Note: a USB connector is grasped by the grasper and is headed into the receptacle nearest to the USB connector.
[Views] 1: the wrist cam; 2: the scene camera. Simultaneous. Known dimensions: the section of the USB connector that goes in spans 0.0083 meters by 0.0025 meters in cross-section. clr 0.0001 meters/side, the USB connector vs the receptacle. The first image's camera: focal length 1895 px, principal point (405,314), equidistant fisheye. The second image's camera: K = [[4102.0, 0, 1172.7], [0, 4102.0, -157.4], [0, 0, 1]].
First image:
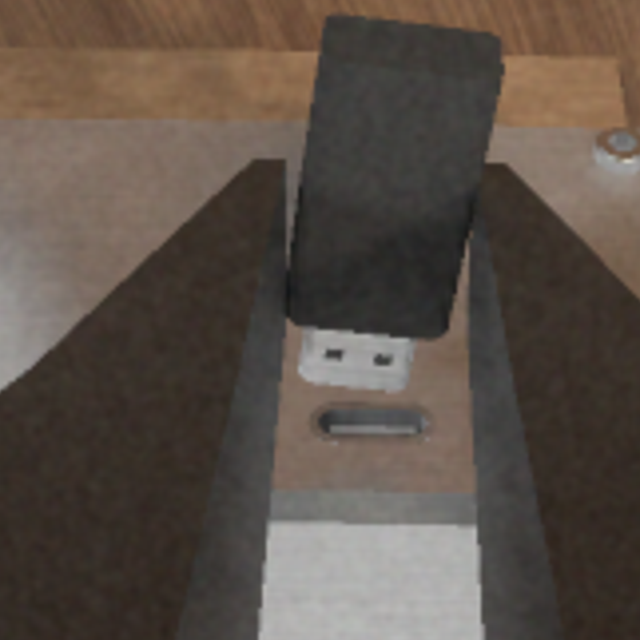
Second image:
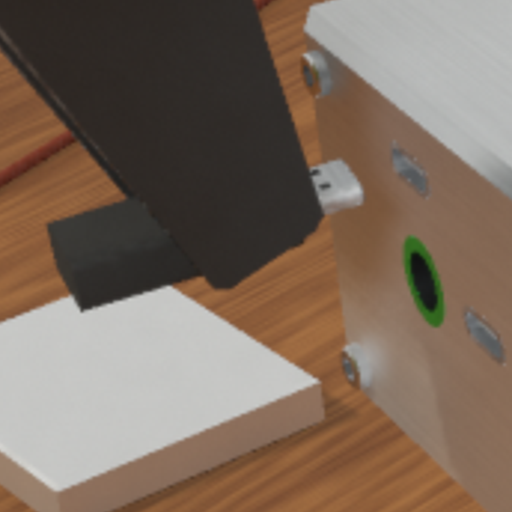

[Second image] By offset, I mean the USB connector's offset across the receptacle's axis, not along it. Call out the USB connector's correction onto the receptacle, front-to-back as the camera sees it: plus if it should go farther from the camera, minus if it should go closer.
+2.0 mm

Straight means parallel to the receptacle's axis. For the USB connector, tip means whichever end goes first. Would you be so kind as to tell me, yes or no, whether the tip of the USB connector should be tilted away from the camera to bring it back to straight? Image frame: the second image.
Yes

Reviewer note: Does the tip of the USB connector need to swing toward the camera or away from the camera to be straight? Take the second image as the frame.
The tip needs to swing 7.7° away from the camera.

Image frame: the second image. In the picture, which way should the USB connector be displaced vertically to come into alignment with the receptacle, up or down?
Down
